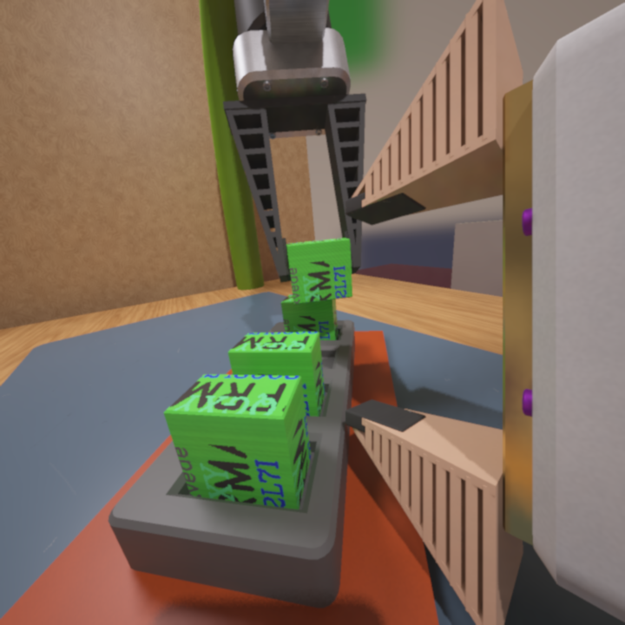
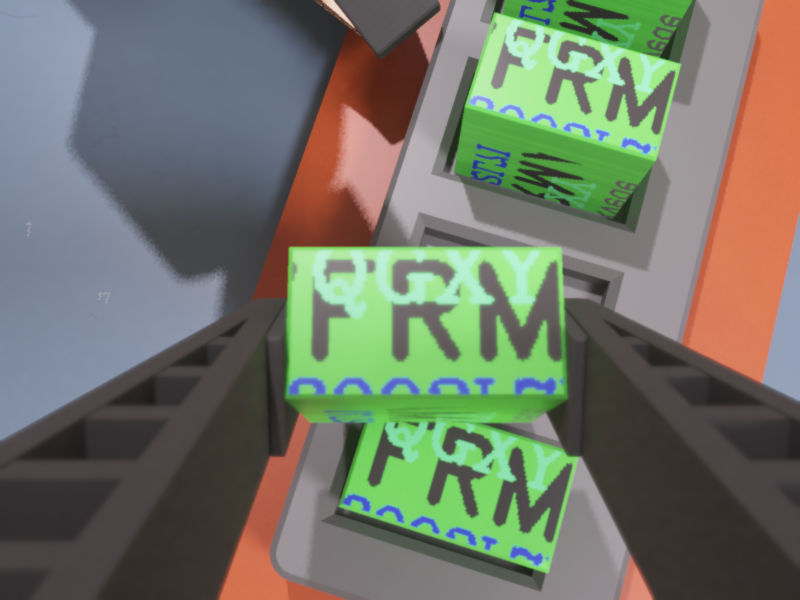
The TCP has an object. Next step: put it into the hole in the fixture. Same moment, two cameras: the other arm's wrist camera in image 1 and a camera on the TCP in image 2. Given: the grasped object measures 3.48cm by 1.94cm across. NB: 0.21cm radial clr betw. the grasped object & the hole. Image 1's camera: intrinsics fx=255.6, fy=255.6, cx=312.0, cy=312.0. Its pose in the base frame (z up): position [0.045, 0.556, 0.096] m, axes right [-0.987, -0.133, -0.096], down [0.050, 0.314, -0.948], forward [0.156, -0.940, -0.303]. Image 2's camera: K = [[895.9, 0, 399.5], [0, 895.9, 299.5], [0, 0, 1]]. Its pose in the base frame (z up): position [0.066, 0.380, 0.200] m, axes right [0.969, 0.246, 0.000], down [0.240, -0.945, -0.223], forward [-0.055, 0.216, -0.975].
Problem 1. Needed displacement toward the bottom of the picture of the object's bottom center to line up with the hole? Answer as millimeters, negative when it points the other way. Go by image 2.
-16.1
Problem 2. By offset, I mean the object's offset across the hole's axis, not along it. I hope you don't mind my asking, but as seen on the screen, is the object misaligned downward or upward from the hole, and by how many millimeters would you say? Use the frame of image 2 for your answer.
Downward, 16.1 mm
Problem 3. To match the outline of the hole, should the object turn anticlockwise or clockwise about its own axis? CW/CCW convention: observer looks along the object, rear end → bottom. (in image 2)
clockwise
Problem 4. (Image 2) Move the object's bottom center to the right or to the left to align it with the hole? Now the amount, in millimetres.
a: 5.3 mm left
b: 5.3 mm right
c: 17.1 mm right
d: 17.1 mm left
c
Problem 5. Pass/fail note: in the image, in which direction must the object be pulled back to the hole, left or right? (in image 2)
Right
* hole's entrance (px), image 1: (301, 356)
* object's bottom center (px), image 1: (321, 297)
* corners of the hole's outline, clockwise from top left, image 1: (276, 347), (336, 347), (331, 366), (263, 366)
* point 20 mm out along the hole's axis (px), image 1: (297, 324)
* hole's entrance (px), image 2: (502, 305)
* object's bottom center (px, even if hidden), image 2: (419, 362)
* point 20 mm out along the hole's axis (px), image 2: (514, 281)
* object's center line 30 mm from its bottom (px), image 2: (425, 326)
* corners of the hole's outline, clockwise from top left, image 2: (425, 223), (612, 278), (582, 391), (390, 333)
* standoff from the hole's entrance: 30.3 mm
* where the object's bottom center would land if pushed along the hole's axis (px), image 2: (416, 386)
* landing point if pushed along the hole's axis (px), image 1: (325, 341)
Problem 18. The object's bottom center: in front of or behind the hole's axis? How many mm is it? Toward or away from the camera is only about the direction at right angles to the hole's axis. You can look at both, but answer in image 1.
behind, 17.3 mm
